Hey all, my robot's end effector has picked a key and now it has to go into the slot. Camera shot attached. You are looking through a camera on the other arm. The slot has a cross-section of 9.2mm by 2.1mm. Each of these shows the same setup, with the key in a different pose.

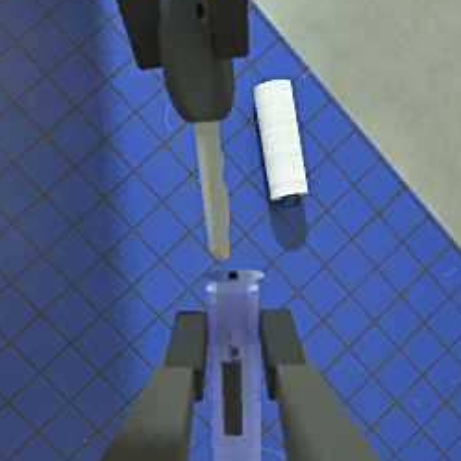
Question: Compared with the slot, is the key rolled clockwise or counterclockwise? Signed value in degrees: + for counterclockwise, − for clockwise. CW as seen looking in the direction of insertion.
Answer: -25.4
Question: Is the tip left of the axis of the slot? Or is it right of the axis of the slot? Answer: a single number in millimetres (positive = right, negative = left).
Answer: -2
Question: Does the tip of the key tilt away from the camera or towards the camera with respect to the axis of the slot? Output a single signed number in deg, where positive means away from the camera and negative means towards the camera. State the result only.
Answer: 0.4
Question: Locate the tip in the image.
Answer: (223, 258)
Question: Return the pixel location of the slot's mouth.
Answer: (233, 275)
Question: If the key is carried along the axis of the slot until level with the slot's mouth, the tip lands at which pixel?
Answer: (223, 278)
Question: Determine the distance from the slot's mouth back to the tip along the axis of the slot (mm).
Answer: 5 mm

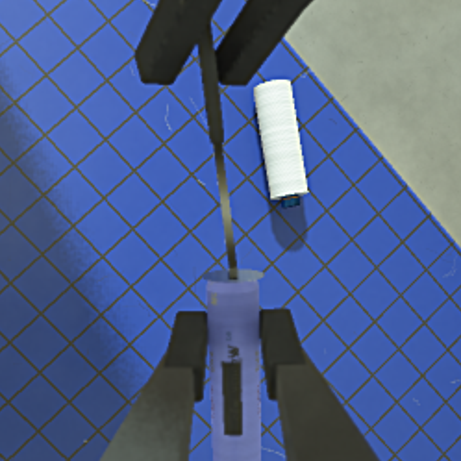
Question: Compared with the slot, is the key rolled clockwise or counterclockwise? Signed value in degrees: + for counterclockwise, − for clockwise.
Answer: 2.2
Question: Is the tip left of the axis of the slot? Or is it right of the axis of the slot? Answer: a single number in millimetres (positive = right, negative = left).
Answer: 0
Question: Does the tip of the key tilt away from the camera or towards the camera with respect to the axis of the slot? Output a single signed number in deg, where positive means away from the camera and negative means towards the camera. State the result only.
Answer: 0.2
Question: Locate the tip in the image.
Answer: (233, 276)
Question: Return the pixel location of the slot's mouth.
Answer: (233, 275)
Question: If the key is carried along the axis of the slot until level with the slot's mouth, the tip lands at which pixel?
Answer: (233, 277)
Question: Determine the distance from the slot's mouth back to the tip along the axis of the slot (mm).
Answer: 0 mm

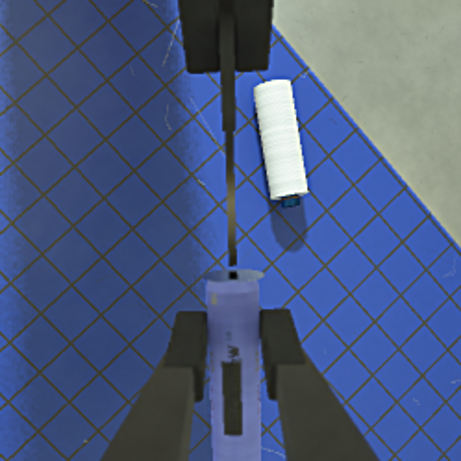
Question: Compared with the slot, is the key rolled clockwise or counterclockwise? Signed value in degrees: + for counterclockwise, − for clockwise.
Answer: 0.0
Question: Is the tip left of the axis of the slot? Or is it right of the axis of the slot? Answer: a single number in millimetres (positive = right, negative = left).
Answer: 0
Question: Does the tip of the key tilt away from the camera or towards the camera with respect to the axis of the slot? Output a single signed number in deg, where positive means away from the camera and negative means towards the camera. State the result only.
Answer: 0.0
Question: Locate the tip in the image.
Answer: (232, 265)
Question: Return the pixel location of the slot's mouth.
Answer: (233, 275)
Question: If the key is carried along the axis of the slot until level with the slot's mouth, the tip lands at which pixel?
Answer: (233, 275)
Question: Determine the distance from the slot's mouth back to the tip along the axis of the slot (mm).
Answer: 3 mm

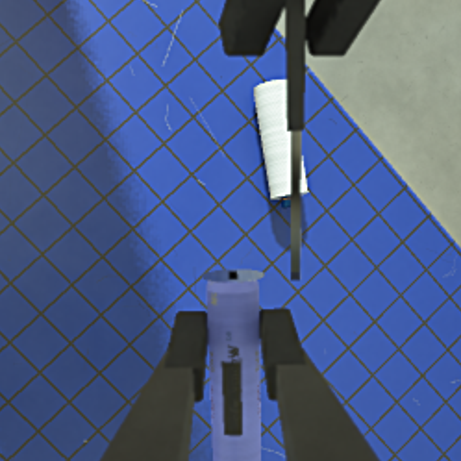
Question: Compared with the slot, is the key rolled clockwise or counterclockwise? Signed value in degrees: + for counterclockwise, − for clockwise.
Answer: -7.3
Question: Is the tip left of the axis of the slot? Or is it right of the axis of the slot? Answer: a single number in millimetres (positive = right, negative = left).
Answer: 14
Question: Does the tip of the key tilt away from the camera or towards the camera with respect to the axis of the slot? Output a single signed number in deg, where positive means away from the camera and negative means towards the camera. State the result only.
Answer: 8.0
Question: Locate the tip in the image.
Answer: (295, 278)
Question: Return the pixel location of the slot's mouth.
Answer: (233, 275)
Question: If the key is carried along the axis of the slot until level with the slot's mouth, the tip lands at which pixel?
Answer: (295, 290)
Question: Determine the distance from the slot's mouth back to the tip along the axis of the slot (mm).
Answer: 3 mm

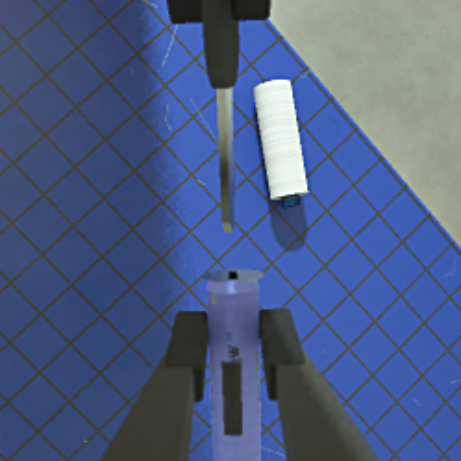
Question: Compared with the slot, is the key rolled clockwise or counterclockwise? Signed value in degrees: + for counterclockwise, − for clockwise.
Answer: -9.0
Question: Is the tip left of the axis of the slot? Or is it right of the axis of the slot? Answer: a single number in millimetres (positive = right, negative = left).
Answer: -1
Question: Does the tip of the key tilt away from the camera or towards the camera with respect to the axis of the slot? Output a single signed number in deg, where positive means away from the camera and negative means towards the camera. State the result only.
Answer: 7.9
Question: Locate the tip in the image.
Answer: (229, 230)
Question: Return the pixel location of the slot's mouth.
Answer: (233, 275)
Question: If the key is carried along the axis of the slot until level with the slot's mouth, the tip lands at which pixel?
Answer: (230, 279)
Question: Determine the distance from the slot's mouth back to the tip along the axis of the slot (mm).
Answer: 11 mm

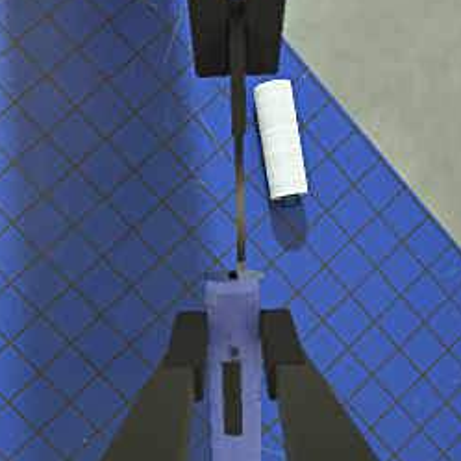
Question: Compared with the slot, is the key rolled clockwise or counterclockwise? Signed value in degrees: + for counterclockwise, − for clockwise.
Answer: 0.0
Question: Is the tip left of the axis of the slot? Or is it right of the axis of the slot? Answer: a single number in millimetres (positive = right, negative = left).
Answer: 2
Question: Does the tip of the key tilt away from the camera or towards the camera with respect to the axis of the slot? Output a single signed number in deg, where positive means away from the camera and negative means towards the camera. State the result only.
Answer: 0.0
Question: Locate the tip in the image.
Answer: (241, 270)
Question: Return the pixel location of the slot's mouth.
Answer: (233, 275)
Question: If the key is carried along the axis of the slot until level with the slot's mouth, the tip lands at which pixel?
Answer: (241, 277)
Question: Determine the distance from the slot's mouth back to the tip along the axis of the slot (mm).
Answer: 2 mm

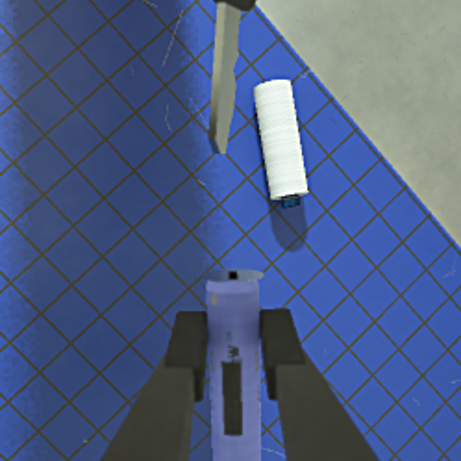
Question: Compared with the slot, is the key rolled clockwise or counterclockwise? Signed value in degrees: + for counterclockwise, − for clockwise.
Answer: -23.9
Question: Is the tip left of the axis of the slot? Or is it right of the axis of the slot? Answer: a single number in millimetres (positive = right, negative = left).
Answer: -2
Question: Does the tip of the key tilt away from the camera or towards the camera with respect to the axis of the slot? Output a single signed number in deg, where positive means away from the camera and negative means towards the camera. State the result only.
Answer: 1.9
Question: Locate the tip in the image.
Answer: (219, 153)
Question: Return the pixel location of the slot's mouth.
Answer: (233, 275)
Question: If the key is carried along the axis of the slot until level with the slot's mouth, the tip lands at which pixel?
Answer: (222, 273)
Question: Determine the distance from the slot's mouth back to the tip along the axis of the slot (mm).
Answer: 28 mm

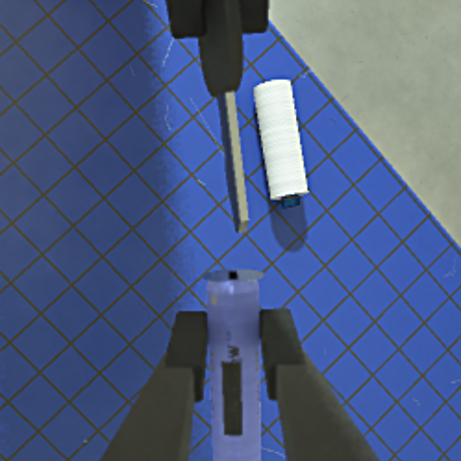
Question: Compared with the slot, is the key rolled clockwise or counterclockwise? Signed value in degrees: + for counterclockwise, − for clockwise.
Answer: 14.4
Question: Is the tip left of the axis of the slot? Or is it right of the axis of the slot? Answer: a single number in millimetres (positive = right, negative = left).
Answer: 2
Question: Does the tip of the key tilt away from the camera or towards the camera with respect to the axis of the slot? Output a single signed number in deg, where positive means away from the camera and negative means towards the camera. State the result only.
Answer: -0.2
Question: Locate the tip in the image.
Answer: (241, 231)
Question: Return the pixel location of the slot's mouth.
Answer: (233, 275)
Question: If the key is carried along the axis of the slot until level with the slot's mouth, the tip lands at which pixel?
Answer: (241, 275)
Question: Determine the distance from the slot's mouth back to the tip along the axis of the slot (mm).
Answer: 10 mm
